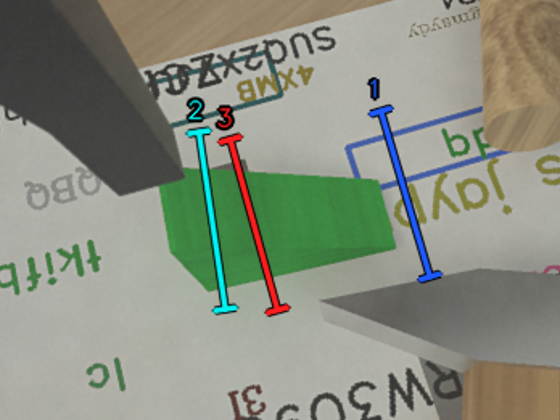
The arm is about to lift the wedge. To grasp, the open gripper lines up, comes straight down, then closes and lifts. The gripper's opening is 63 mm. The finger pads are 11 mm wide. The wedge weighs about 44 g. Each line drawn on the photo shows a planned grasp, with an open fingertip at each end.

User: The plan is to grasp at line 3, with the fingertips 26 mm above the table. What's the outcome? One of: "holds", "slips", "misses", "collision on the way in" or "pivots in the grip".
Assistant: holds
